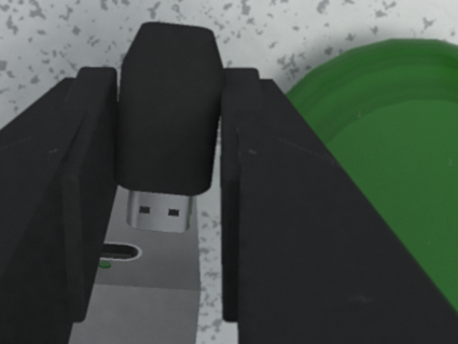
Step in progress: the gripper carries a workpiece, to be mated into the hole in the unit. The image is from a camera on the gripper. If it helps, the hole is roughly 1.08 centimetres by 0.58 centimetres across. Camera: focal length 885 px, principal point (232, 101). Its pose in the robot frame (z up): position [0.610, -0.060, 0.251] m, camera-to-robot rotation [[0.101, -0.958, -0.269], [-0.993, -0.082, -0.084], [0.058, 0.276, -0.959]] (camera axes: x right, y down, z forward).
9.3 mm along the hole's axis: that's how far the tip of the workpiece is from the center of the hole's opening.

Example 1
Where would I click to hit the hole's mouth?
(107, 250)
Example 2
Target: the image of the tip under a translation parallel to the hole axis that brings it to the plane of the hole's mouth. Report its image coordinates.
(153, 275)
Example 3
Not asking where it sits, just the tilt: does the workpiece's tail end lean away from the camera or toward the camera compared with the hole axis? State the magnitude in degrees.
7.4° toward
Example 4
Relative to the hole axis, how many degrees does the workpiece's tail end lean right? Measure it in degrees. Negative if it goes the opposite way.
0.5
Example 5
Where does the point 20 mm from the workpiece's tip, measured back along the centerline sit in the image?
(169, 111)
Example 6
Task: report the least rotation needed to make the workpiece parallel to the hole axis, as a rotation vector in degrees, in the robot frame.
[0, 7, 1]
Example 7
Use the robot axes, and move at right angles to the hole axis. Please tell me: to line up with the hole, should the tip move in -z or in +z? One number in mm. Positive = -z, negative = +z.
7.9
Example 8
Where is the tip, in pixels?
(158, 223)
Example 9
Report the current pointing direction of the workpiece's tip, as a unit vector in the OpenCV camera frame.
[-0.12, 0.91, 0.39]
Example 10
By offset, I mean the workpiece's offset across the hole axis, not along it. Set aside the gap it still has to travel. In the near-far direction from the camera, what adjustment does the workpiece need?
Move it farther from the camera.
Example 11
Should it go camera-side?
No.
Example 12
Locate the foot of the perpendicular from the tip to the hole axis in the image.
(110, 201)
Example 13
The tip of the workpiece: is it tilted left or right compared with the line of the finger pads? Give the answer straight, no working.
left
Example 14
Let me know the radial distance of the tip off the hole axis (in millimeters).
11.4
